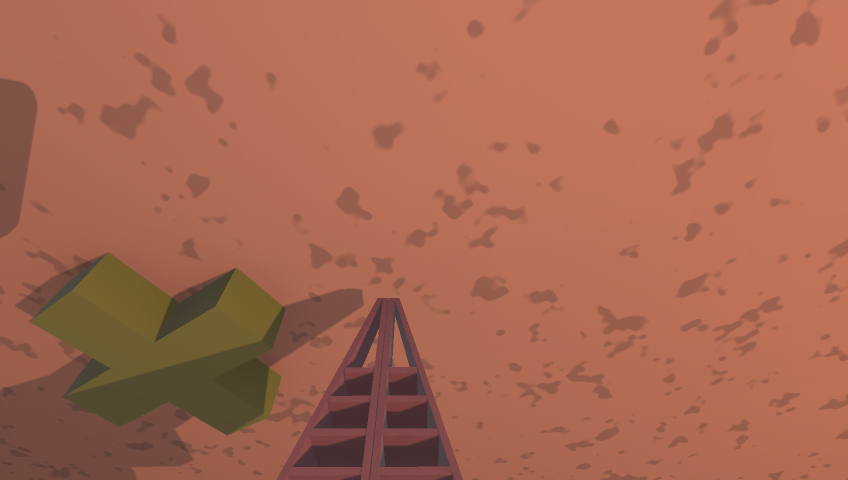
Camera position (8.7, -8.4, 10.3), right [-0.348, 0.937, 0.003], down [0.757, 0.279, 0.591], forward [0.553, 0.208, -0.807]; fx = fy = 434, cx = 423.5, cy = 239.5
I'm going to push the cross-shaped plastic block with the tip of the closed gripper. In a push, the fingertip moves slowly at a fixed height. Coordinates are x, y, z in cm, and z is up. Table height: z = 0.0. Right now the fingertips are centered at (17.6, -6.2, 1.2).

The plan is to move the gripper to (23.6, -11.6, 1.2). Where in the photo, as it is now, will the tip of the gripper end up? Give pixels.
(187, 385)

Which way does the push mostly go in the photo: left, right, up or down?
left

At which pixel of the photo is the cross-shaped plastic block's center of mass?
(173, 353)

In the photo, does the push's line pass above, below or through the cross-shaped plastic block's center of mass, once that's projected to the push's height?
Below it

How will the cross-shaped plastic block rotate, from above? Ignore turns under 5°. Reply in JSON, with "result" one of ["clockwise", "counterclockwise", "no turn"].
{"result": "clockwise"}
